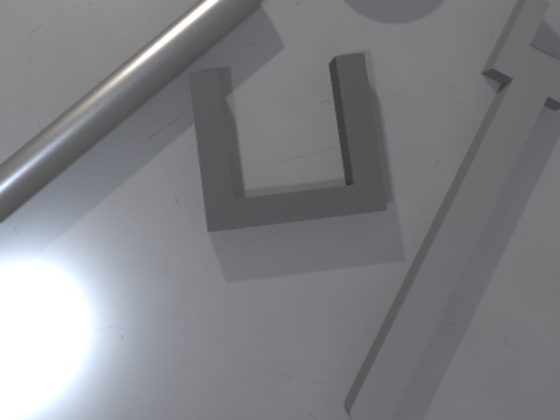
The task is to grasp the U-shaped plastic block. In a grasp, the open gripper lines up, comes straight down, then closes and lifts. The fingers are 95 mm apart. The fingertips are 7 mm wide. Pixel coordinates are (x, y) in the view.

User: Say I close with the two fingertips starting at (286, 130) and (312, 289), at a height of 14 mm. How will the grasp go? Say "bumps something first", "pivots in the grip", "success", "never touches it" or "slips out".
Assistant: success
